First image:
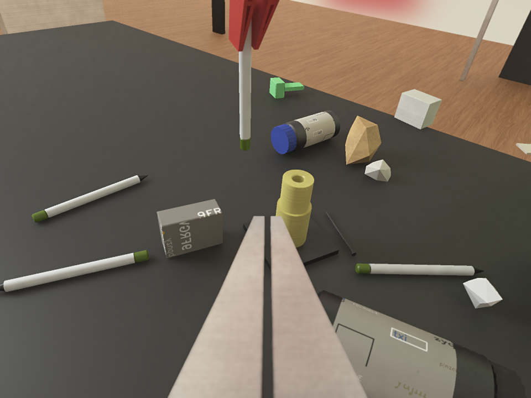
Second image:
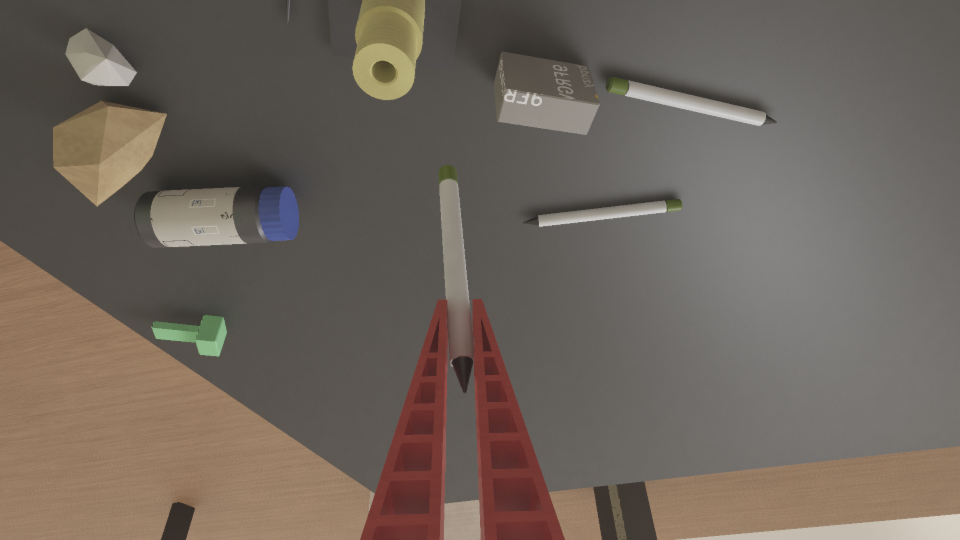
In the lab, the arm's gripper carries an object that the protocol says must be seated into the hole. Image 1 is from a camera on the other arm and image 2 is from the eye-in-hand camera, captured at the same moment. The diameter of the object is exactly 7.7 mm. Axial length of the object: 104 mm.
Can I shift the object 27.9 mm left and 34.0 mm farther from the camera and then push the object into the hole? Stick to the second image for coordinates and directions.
No. That move goes the wrong way. Tilt the object's back end 3° left and 3° farther from the camera, pivoting on its leading end. Move the object 27.9 mm left and 34.0 mm closer to the camera. Then guide it straight in.

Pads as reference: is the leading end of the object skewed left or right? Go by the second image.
left
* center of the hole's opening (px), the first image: [298, 178]
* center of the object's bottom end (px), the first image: [245, 148]
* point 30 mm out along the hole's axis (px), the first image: [303, 142]
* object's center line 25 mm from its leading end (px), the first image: [245, 118]
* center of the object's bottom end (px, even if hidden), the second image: [447, 170]
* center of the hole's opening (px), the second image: [383, 72]
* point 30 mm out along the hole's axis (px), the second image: [376, 119]
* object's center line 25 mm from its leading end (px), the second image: [450, 210]
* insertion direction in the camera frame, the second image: [-0.03, -0.78, 0.63]
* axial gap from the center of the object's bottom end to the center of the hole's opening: 12.3 mm
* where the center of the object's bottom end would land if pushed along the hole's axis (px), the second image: [447, 152]
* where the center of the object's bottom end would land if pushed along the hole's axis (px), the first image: [244, 162]

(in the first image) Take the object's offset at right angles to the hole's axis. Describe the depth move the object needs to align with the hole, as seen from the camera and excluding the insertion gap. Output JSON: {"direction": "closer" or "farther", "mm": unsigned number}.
{"direction": "closer", "mm": 15.4}

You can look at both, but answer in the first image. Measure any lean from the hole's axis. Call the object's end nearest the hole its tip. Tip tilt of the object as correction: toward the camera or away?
As correction, the tip should be tilted 4° toward the camera.

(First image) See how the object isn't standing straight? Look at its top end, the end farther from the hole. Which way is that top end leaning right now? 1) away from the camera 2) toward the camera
2
